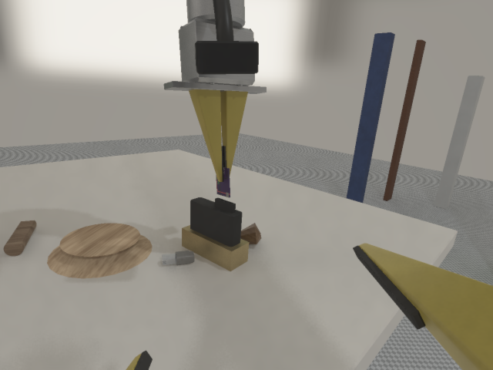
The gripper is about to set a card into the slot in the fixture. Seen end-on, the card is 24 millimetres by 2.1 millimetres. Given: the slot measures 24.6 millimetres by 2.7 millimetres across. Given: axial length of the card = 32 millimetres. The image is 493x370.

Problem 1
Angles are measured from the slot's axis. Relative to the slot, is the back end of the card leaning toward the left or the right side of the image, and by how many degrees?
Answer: Toward the left side, 5 degrees
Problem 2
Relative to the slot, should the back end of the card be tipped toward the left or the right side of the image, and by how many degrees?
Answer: Toward the right side, 5 degrees
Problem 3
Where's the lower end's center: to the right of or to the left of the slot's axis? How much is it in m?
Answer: 0.0021 m left
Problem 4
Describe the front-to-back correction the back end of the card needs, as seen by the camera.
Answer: Leaning toward the camera
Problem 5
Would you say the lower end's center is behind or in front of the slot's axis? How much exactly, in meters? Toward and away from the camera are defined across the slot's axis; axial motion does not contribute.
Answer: Hard to tell from this view: probably between 0.0090 m in front and 0.0050 m behind. A closer look or another angle would help.
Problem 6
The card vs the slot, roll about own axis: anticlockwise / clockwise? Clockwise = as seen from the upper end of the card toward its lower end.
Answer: Clockwise
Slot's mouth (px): [225, 200]
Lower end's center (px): [223, 195]
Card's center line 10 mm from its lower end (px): [223, 187]
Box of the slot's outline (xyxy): [216, 197, 234, 204]
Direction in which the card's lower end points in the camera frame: [0.03, 0.98, 0.21]
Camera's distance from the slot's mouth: 34.6 cm
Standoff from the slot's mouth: 0.0068 m
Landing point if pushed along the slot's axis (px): [223, 201]
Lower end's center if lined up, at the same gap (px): [225, 195]
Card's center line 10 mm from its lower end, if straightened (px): [223, 187]
